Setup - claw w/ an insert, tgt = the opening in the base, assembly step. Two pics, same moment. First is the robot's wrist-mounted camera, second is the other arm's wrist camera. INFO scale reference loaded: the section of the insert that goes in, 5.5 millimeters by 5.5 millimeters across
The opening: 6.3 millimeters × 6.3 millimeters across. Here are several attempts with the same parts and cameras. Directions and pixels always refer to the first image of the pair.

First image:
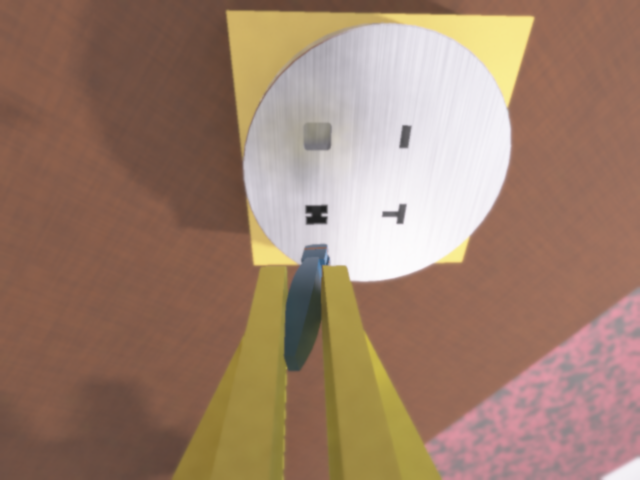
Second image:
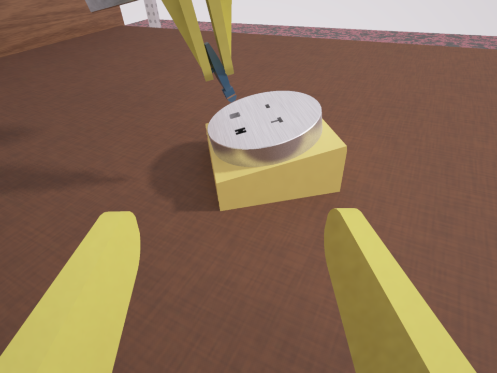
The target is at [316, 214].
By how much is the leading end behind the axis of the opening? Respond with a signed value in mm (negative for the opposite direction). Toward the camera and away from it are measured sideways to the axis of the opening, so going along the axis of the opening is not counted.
-1.2

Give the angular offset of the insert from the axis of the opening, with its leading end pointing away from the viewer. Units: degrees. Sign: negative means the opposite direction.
1

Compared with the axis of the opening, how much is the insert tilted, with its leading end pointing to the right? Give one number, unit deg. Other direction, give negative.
10

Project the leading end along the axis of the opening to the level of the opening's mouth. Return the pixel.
[316, 211]

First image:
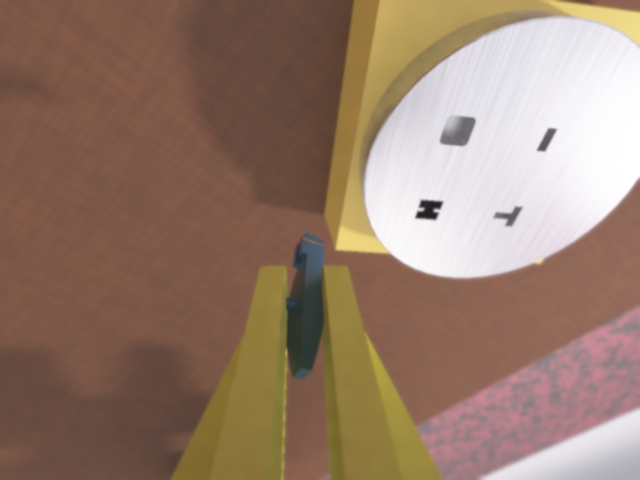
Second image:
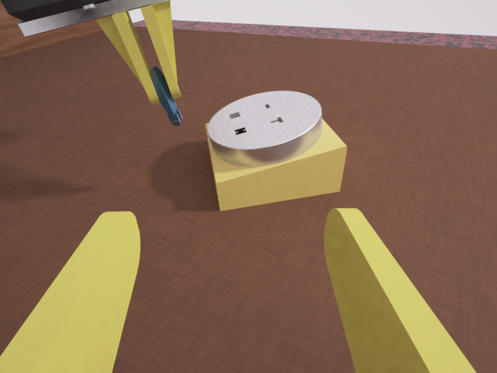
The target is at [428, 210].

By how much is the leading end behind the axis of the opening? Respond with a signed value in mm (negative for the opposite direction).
-12.5

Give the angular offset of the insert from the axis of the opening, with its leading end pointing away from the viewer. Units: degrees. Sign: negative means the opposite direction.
-4

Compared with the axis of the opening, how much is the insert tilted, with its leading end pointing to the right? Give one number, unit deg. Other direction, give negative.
4

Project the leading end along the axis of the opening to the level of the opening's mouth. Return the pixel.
[309, 203]
